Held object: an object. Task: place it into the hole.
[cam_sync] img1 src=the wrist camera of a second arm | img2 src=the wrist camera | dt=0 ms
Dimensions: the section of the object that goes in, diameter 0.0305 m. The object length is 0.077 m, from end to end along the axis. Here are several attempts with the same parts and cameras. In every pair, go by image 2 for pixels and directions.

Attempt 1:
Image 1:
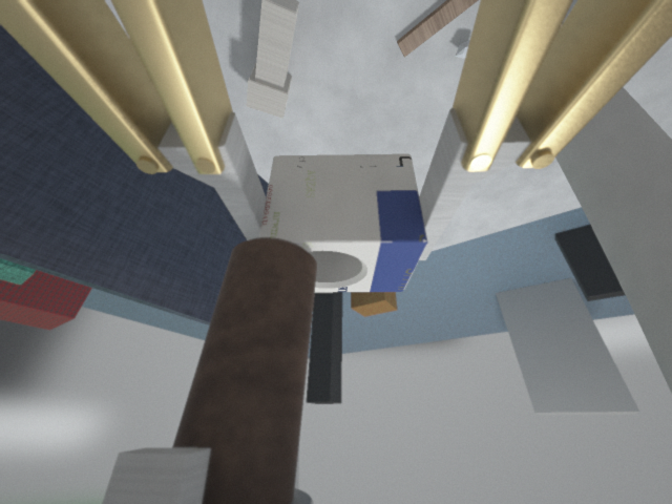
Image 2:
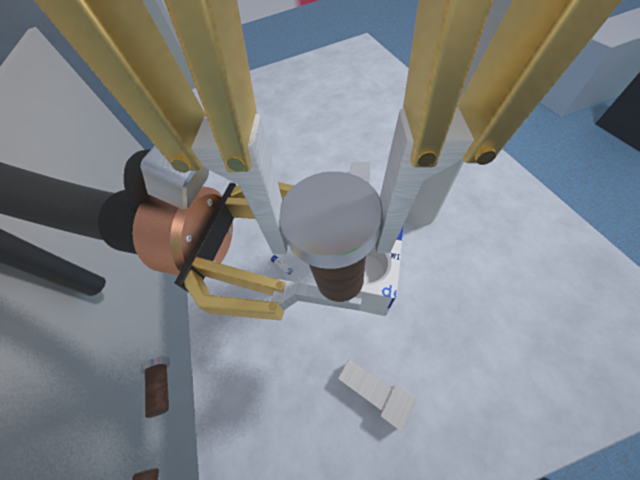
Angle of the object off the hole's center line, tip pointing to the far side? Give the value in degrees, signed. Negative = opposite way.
2
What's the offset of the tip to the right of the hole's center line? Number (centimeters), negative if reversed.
-1.53
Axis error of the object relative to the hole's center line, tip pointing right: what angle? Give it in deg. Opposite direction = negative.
2
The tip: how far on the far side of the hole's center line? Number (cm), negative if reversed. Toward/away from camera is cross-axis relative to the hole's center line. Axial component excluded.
-1.57
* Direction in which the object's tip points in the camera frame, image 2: [0.12, 0.49, 0.87]

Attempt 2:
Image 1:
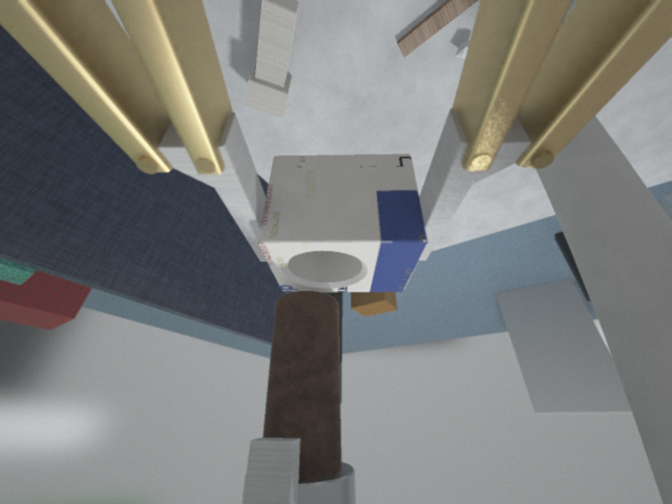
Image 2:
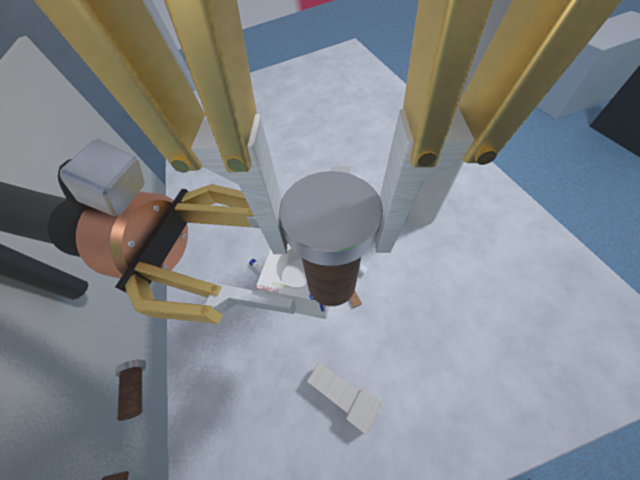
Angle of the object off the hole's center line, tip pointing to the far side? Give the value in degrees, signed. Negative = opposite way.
0
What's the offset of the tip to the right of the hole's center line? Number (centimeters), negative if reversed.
1.88
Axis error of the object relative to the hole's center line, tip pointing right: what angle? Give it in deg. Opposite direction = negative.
-2
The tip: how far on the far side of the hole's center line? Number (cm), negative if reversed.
-2.07
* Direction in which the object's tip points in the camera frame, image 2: [0.04, 0.54, 0.84]

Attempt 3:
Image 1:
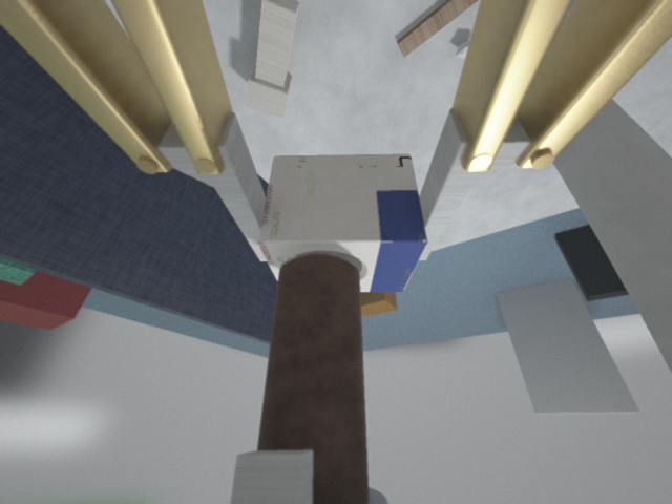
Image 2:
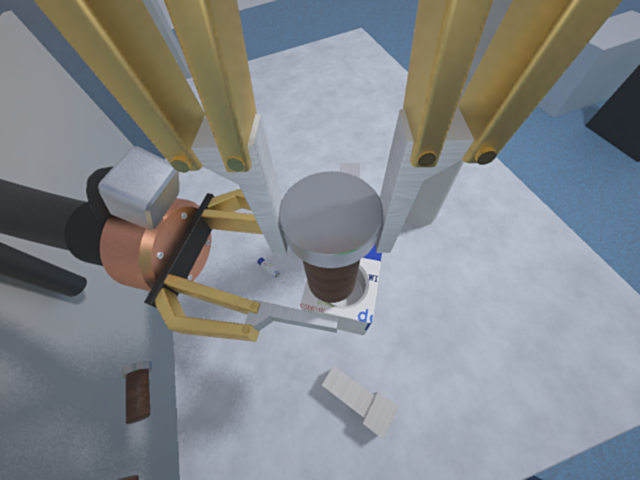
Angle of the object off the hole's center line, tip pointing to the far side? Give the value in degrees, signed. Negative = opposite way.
0
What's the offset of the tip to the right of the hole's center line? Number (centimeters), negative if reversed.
-0.70
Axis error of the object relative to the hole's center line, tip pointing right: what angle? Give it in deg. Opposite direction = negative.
0
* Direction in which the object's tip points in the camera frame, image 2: [0.04, 0.50, 0.87]

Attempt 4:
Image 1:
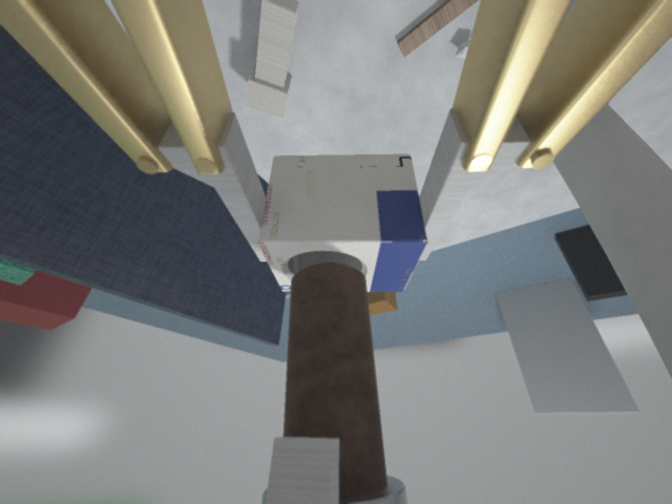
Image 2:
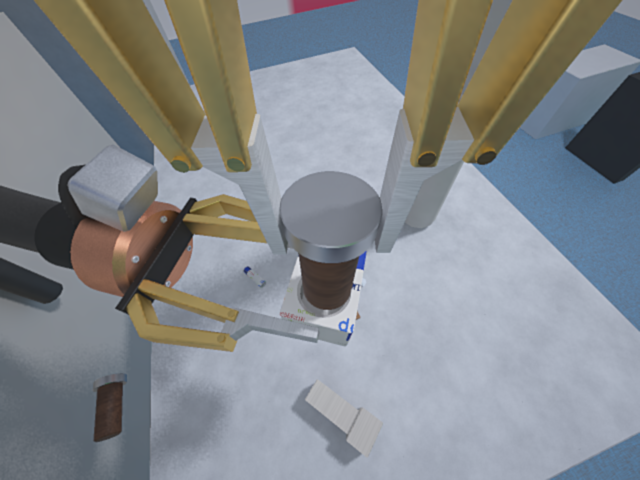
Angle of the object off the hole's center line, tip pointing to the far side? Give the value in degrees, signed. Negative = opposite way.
-3
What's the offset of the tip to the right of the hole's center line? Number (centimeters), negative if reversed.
0.19
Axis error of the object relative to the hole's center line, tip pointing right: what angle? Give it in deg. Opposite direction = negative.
0
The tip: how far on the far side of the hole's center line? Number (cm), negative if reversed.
0.11
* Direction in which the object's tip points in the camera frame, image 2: [0.00, 0.58, 0.82]

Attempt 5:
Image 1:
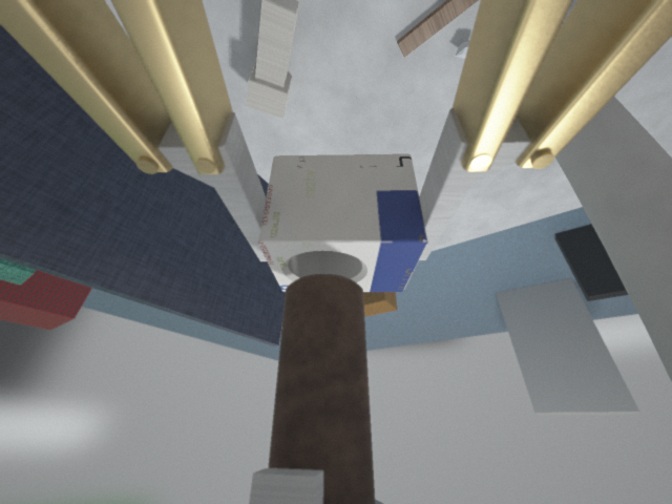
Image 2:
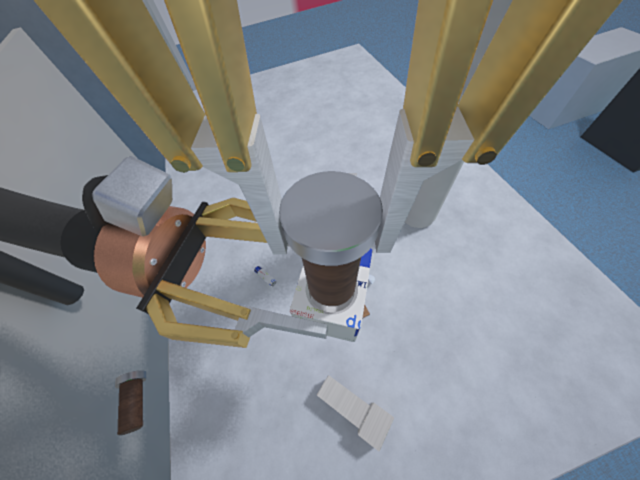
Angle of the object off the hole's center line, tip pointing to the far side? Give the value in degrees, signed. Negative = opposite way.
0
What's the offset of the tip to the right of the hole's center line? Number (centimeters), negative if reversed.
0.00
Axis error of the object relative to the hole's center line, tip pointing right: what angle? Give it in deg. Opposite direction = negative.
0
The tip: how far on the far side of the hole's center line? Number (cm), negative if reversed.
0.00
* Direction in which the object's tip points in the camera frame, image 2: [0.04, 0.54, 0.84]

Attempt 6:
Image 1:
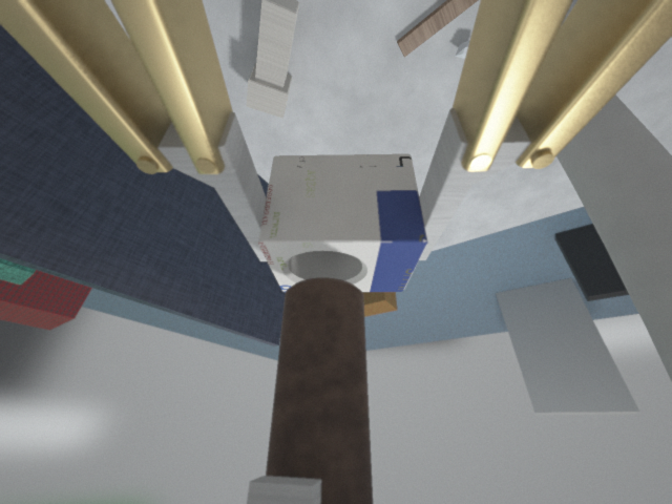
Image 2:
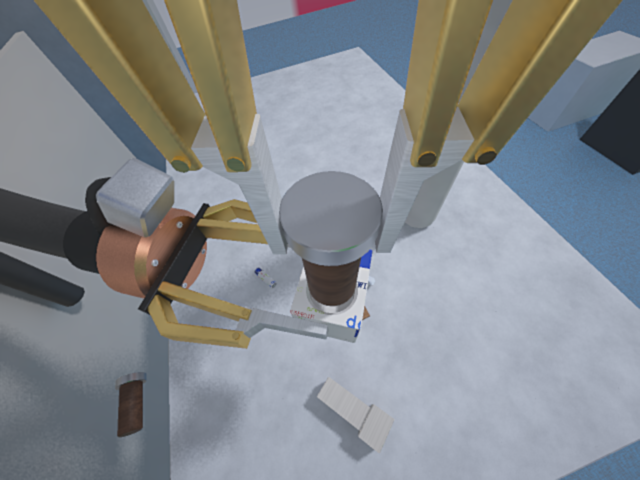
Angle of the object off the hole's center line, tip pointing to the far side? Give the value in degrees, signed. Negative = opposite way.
0
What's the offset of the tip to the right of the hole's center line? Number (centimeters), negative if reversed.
0.00
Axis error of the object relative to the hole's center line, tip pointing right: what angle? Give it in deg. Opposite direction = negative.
0
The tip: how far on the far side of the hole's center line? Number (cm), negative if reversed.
0.01
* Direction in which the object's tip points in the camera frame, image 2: [0.04, 0.54, 0.84]
